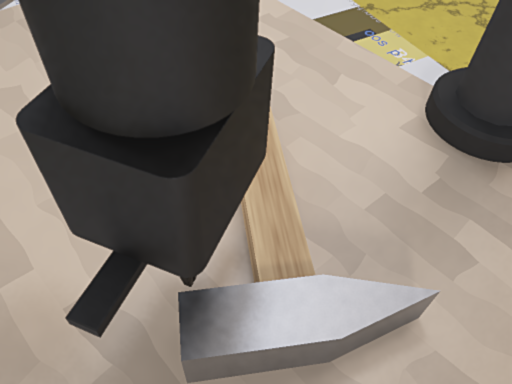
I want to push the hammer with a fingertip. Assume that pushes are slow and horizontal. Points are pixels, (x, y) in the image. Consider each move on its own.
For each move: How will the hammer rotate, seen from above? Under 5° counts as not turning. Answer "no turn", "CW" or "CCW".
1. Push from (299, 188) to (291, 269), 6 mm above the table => CCW
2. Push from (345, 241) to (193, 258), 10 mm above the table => CCW
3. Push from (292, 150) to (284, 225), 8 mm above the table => CCW
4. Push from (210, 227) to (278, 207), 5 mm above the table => CW
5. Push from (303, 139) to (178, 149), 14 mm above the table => CCW
